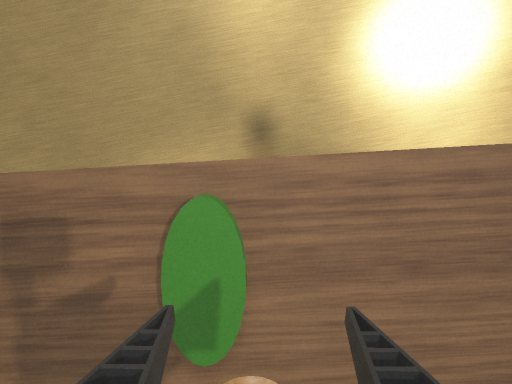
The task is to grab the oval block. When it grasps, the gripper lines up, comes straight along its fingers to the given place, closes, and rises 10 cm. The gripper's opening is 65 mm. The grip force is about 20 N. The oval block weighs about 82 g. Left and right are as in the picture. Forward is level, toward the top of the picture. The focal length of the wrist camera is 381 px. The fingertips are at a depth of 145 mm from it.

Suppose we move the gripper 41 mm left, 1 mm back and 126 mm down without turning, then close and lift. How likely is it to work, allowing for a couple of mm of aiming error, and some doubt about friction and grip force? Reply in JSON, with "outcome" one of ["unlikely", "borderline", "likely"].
{"outcome": "borderline"}

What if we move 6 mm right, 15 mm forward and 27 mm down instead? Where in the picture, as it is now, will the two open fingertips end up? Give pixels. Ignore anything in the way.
(200, 253) and (346, 253)

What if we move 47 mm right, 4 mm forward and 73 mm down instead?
(285, 245) and (400, 246)

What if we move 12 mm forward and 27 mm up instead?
(153, 320) and (366, 322)

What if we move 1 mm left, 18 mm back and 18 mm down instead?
(182, 330) and (331, 332)

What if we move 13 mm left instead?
(139, 313) and (309, 314)

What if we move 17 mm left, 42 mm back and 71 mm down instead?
(175, 321) and (286, 321)

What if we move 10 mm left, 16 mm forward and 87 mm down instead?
(189, 219) and (297, 219)

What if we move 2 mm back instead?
(175, 317) and (345, 318)
